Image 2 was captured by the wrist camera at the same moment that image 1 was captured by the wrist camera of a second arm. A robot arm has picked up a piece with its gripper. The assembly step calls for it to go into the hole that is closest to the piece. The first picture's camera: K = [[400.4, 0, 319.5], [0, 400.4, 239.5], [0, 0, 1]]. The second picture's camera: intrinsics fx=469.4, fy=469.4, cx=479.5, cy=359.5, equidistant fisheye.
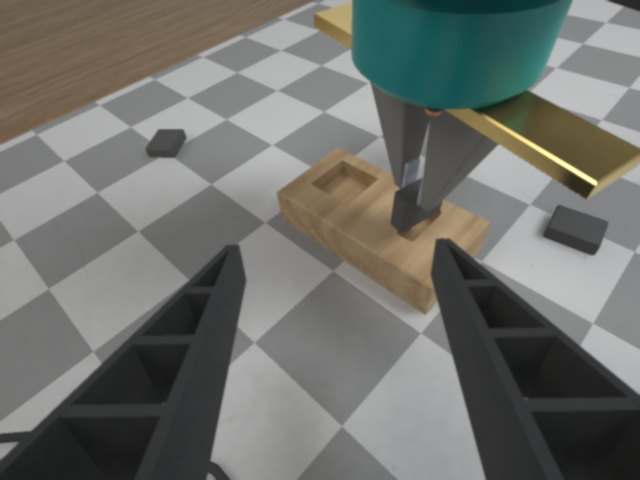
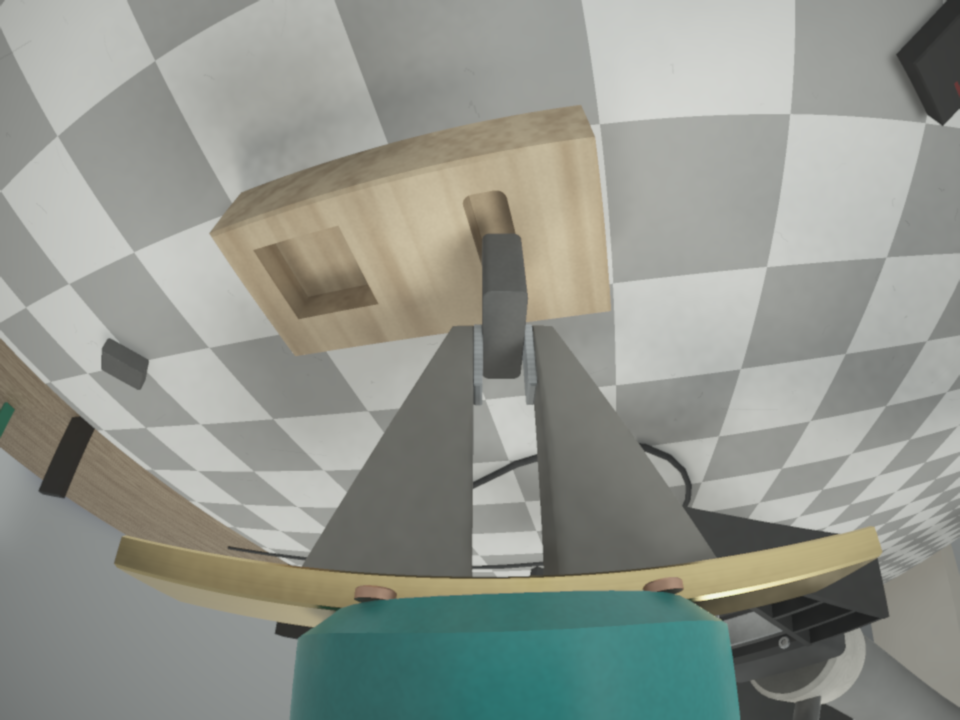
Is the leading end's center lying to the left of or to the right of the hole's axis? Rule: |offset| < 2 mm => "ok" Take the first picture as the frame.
left
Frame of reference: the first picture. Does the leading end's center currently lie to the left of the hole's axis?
yes
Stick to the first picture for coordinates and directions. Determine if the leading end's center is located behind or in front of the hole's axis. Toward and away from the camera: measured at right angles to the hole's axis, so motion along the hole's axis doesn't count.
in front
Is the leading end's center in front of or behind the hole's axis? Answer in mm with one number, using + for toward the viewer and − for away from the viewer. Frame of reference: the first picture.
4.9
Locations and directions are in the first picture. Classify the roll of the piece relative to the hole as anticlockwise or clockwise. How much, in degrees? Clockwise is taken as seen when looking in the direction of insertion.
clockwise, 14°
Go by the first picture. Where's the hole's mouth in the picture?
(419, 222)
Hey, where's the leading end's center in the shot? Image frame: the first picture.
(415, 216)
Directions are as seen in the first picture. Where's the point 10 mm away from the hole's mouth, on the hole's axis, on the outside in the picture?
(421, 208)
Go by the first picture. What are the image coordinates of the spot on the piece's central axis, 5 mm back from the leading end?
(416, 209)
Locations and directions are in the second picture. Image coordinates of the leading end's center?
(500, 278)
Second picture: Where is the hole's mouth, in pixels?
(495, 240)
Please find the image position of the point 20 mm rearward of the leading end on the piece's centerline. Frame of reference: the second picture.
(503, 338)
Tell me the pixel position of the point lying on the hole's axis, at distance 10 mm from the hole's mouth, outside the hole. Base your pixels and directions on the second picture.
(494, 265)
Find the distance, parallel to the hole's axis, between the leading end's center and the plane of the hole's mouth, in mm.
8.4 mm
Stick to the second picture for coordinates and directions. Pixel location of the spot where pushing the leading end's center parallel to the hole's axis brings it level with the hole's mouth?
(500, 257)
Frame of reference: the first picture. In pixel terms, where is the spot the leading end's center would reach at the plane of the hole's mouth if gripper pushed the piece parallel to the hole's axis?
(413, 228)
